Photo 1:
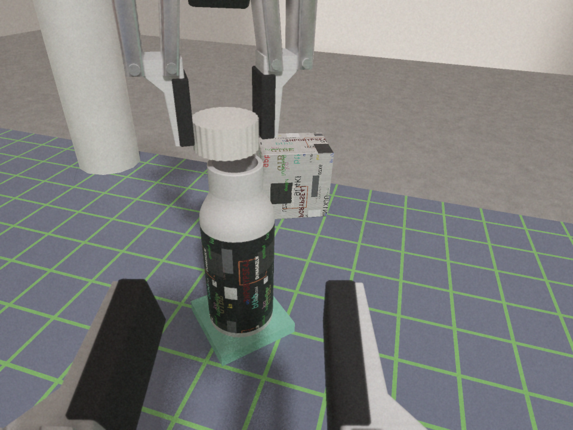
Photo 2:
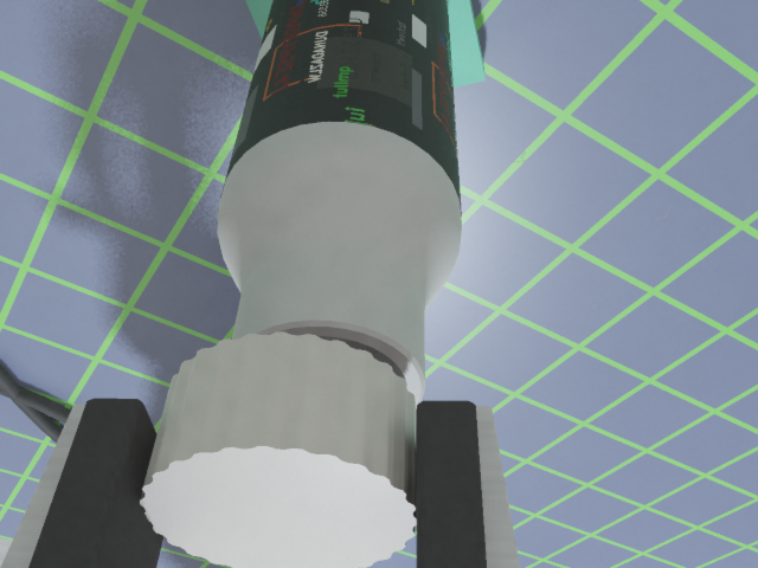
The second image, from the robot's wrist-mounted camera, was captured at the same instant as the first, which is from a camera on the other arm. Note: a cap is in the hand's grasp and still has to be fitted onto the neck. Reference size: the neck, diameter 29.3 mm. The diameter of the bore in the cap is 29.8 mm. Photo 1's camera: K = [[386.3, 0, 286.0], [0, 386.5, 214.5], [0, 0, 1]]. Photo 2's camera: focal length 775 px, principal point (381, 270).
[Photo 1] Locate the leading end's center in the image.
(226, 147)
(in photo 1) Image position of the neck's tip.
(235, 162)
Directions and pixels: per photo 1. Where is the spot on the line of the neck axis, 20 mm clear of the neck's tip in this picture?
(233, 125)
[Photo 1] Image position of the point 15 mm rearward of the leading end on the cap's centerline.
(224, 119)
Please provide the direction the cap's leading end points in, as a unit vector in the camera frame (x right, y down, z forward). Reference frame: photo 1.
[-0.03, 0.83, 0.55]
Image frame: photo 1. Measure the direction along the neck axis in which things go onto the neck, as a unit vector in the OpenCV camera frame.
[-0.03, 0.83, 0.55]
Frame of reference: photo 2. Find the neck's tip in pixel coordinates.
(325, 388)
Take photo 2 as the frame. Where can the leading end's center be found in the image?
(293, 410)
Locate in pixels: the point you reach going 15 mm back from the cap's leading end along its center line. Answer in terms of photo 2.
(280, 513)
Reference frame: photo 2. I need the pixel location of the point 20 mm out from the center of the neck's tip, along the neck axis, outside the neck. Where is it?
(313, 515)
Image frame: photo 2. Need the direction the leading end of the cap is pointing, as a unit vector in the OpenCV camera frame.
[0.03, -0.72, 0.70]
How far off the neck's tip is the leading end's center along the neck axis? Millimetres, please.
7 mm
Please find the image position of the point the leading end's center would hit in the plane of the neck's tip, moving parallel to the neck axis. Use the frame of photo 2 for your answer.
(299, 369)
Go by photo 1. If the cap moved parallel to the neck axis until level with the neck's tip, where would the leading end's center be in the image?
(227, 159)
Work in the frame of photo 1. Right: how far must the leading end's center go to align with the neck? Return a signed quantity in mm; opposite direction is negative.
4
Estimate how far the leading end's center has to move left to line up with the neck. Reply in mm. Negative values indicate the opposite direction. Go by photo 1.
-4
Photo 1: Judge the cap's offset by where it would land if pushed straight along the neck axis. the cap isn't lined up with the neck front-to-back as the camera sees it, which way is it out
back, away from the camera
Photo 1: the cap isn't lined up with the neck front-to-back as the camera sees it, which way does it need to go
forward, toward the camera
